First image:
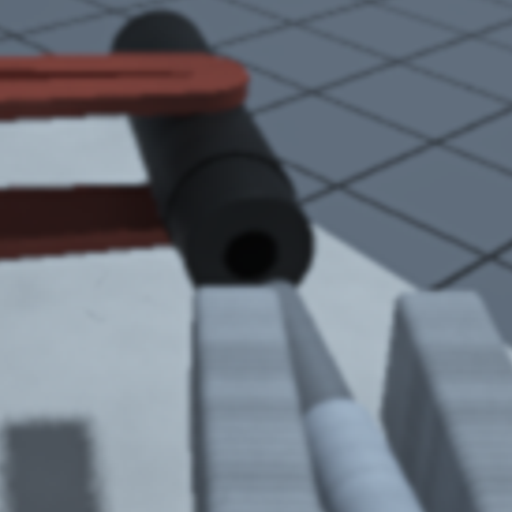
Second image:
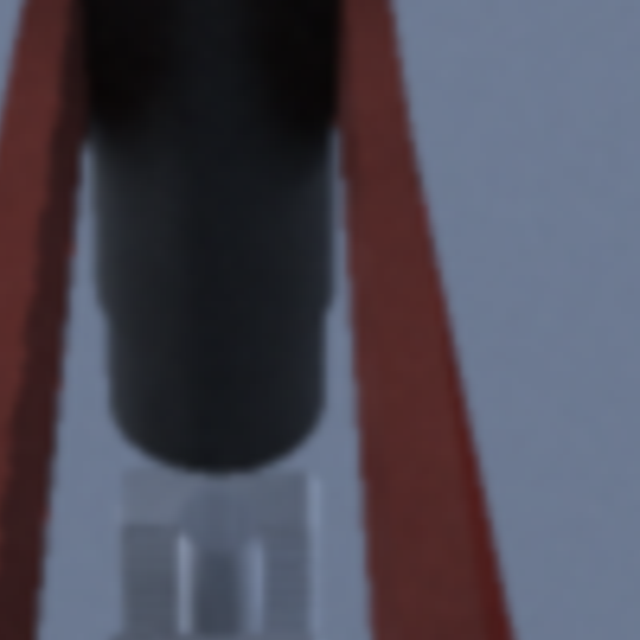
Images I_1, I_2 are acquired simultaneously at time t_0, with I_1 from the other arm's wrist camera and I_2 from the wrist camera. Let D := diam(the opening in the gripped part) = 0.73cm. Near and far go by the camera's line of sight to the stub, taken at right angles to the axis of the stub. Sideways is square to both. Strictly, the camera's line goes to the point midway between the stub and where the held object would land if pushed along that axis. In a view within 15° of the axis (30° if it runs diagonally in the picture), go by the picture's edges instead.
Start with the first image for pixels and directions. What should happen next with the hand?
It's lined up and straight, so push it straight on.
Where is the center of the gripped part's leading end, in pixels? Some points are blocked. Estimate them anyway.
[251, 255]
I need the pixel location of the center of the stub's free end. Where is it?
[274, 307]
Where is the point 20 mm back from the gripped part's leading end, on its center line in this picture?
[219, 187]
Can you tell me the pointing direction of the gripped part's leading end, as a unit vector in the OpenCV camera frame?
[0.15, 0.46, -0.88]
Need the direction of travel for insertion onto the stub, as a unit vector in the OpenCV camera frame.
[0.15, 0.46, -0.88]
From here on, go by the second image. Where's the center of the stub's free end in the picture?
[218, 520]
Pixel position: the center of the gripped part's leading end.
[216, 397]
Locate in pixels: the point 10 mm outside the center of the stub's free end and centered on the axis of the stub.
[217, 425]
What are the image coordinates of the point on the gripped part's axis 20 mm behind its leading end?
[213, 189]
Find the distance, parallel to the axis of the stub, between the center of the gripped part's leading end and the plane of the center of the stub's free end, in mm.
12.7 mm
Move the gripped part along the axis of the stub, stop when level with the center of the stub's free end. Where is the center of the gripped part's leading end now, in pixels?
[218, 518]
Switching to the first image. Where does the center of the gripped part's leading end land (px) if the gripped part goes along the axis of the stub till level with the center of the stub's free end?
[275, 307]
